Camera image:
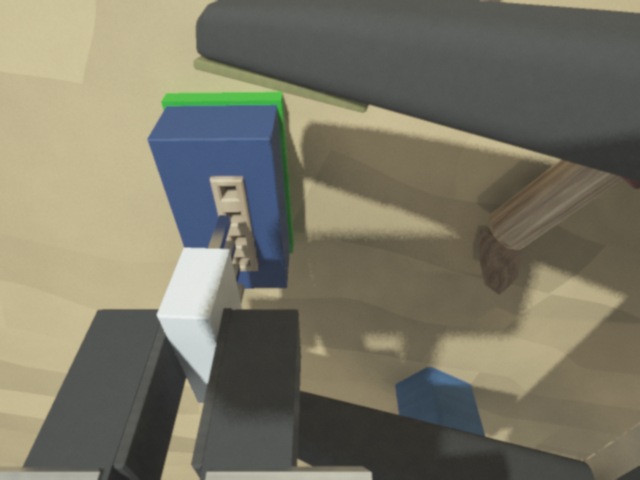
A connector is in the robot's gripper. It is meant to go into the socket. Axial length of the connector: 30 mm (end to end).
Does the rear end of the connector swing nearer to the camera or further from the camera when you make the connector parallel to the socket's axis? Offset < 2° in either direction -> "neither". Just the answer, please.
neither

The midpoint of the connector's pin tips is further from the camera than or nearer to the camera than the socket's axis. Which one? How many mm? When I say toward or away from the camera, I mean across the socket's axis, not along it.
2 mm further

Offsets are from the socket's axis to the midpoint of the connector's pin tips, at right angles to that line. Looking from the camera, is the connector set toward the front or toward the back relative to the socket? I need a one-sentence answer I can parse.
It is set toward the back.

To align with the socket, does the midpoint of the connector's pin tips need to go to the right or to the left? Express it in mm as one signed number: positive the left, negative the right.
+1

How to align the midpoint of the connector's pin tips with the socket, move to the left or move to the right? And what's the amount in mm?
1 mm left

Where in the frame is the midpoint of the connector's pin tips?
(233, 255)

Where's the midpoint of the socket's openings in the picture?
(236, 230)

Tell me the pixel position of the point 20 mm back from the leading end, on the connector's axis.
(214, 323)

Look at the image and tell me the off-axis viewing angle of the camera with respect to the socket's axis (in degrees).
44

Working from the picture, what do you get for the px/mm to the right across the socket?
4.0

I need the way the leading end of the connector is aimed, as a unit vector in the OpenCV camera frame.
[0.05, -0.69, 0.72]

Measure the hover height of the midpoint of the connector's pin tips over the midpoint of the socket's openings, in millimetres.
7
